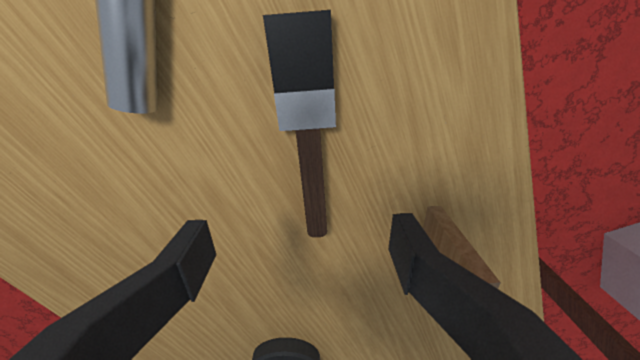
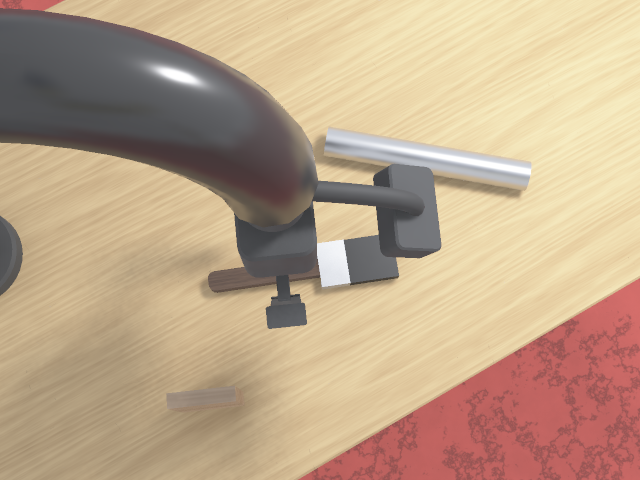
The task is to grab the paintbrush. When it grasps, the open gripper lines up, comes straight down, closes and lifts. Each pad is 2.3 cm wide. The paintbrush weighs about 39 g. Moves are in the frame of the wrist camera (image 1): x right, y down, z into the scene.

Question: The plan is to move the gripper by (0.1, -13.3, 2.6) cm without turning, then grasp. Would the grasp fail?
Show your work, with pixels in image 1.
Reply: Open fingertips: (232, 8) and (380, 4)
Their height above the table: 0.6 cm
Way in: clear.
The fingers overlap it by 0.6 cm from their tips.
Width at the pads: 4.0 cm
Once gripped, the pads press on it head-on.
Weight: about 39 g
Center of mass: (307, 126), 6.9 cm horizontally from the middle of where it's gripped
The pads can hold that.
Answer: No.
